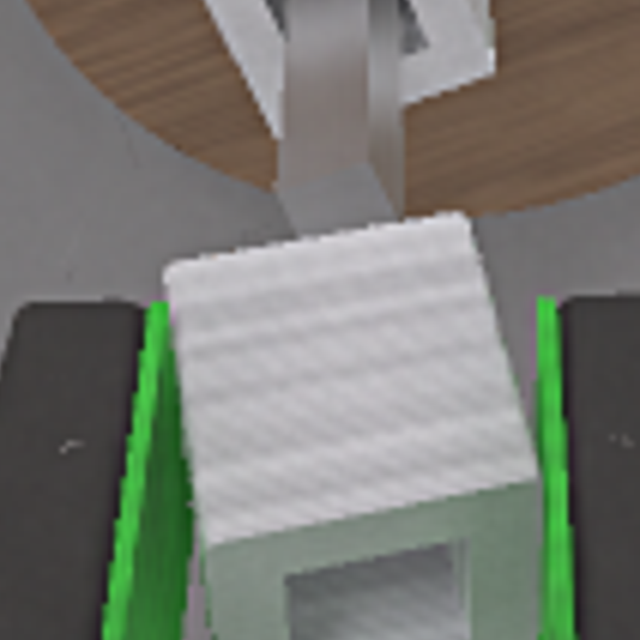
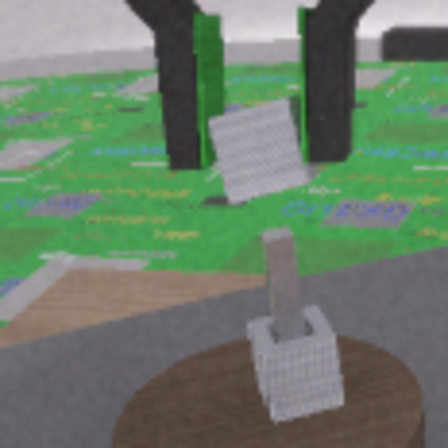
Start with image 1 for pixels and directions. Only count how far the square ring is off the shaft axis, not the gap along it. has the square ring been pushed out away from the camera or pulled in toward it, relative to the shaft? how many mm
pushed out away from the camera, 0.9 mm
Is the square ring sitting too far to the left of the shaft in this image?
Yes
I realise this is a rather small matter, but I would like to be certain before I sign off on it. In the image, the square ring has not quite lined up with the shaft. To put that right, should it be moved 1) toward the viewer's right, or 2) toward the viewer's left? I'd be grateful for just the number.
1
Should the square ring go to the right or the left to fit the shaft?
It should go to the right.
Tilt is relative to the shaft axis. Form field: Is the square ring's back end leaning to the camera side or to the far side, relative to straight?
The back end leans 11.8° to the far side.
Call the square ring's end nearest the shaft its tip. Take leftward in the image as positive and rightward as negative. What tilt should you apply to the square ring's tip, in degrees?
-11.0°
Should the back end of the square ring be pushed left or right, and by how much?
Left, 11.0°
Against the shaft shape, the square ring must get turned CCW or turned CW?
CCW
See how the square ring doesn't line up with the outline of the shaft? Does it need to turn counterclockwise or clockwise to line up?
counterclockwise
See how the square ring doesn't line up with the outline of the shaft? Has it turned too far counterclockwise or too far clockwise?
clockwise
